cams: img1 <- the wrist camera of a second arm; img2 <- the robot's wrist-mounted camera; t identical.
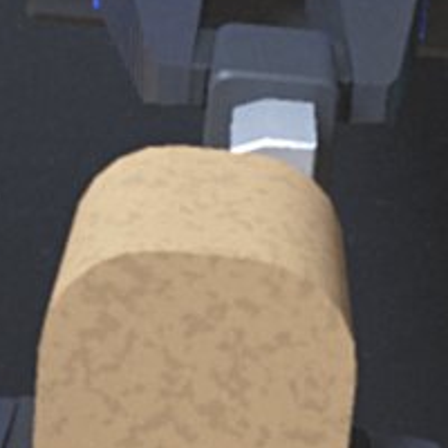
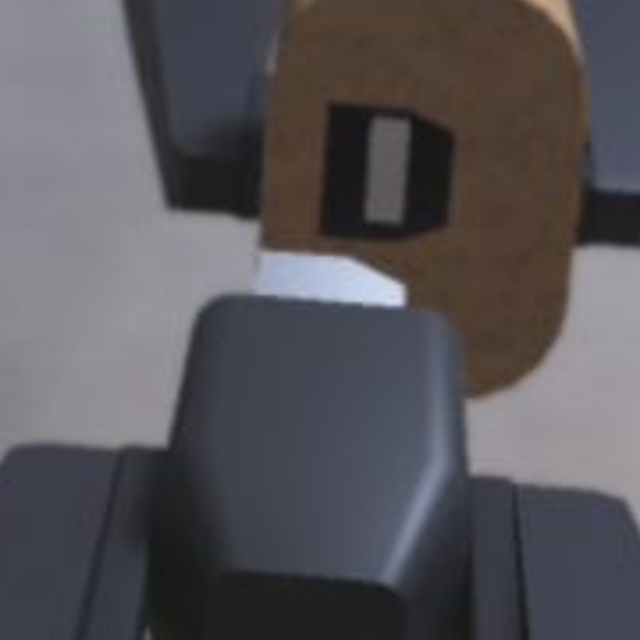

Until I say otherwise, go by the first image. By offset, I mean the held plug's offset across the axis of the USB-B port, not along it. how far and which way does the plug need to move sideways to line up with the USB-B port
3 mm left
